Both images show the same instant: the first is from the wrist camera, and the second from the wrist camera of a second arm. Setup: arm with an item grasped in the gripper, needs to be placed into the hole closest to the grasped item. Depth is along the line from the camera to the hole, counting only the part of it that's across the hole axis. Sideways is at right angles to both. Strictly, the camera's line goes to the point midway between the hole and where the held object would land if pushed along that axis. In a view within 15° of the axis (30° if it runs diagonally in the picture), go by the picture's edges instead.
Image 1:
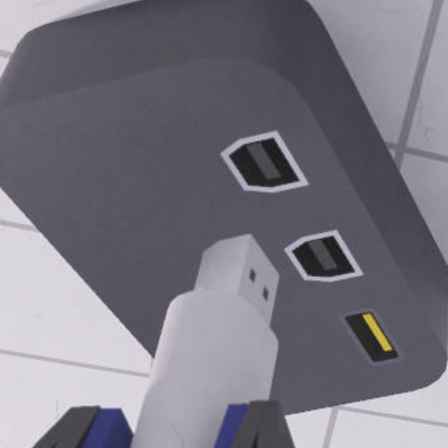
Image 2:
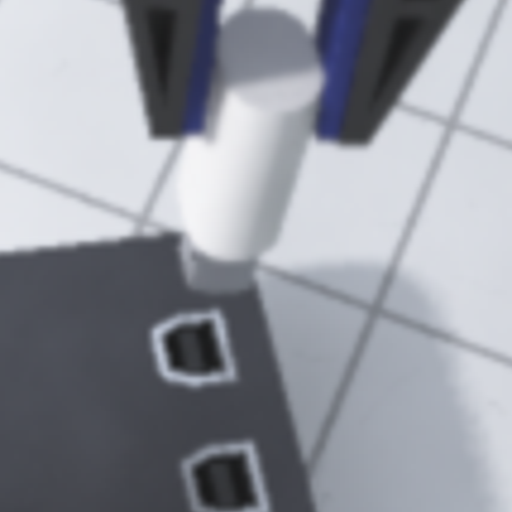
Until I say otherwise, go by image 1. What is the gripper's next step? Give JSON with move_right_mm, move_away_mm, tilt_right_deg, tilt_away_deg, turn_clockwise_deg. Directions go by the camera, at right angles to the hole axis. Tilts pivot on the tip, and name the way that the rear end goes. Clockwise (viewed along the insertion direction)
{"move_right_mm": 0.1, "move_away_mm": 0.1, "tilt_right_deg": 0, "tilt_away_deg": 0, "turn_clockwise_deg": 0}
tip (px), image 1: [240, 259]
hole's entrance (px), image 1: [262, 165]
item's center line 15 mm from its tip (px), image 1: [220, 344]
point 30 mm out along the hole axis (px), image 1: [227, 319]
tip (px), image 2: [213, 266]
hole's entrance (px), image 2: [192, 349]
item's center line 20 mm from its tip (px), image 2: [239, 168]
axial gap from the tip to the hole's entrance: 19.3 mm
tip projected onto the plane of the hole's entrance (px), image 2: [192, 348]
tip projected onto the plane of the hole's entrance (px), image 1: [262, 164]
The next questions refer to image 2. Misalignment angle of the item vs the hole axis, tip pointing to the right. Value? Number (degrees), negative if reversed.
0
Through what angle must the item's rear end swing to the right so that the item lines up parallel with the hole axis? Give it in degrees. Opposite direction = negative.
0
